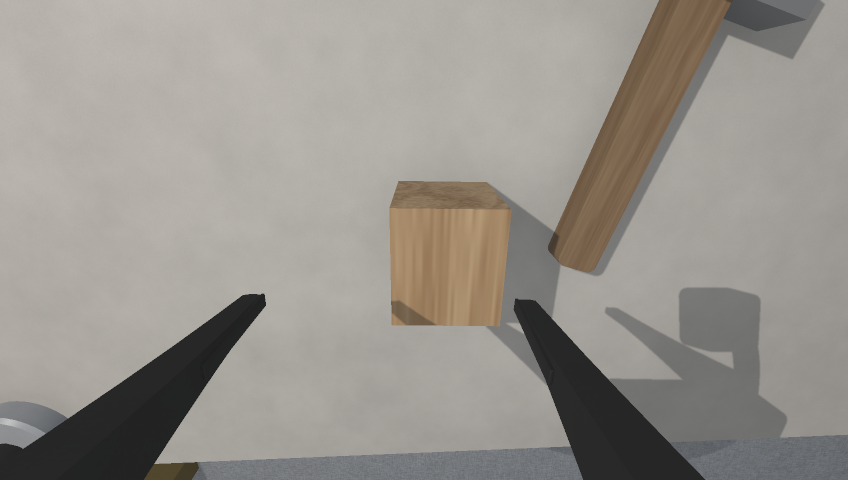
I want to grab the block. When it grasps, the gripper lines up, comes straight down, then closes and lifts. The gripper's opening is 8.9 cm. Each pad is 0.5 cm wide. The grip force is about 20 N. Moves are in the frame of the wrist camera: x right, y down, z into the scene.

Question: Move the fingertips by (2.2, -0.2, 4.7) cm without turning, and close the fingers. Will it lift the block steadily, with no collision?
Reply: No.
